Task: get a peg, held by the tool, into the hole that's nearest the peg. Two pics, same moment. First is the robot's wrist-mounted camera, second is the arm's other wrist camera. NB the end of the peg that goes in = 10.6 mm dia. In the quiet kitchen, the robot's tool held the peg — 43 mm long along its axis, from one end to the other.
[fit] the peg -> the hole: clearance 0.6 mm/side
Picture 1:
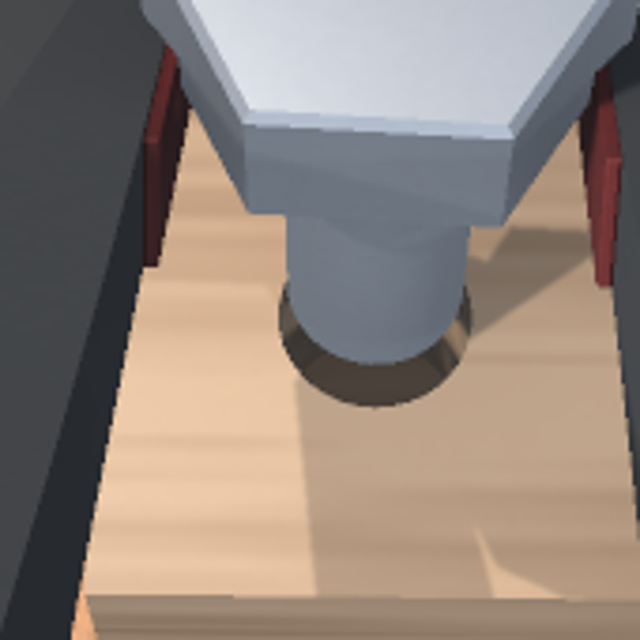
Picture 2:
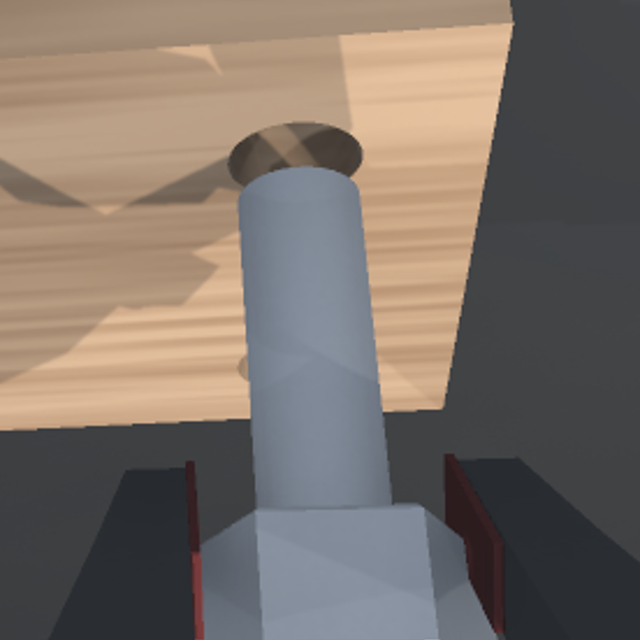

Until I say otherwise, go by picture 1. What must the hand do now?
Move the peg 0.8 mm to the near side. Then push it straight in.
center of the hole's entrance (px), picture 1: [375, 315]
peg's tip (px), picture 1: [375, 281]
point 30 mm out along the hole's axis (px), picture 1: [383, 99]
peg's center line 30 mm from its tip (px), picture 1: [385, 53]
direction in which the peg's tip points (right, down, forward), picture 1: [0.00, 0.44, 0.90]
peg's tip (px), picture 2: [298, 200]
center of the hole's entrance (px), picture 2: [295, 160]
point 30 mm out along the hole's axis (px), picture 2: [322, 478]
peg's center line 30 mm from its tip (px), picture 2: [325, 525]
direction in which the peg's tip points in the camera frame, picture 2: [0.00, -0.86, 0.51]
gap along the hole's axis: 3.6 mm
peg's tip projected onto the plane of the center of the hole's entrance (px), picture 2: [295, 165]
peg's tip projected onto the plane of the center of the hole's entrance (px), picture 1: [374, 303]
